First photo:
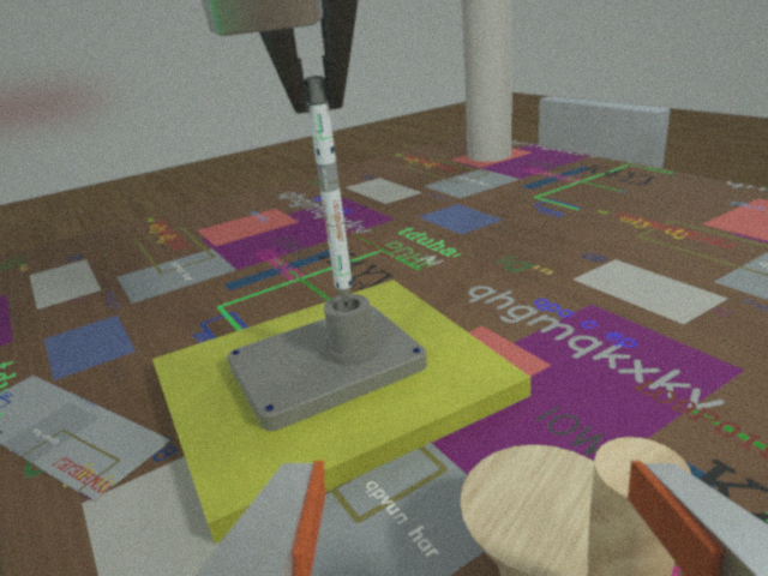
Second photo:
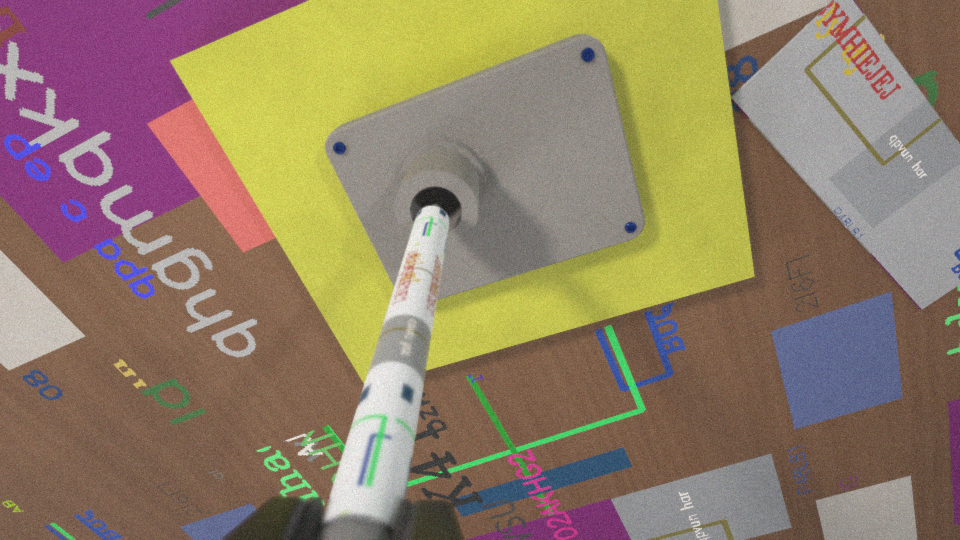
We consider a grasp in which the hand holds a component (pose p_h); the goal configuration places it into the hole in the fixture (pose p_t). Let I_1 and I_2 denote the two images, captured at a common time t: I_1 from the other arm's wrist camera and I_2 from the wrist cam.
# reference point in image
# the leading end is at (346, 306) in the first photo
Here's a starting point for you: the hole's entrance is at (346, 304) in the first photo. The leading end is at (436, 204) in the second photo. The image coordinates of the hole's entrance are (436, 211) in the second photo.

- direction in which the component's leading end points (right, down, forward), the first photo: [0.09, 0.89, 0.45]
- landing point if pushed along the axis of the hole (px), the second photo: (436, 204)
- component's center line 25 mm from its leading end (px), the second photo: (427, 241)
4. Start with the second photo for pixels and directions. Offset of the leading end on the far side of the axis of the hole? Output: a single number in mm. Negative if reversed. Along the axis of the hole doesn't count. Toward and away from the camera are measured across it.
-2.2
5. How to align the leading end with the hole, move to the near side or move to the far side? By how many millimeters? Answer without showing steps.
2.2 mm to the far side
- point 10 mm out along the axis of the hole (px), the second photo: (432, 225)
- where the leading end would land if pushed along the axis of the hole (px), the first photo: (346, 306)
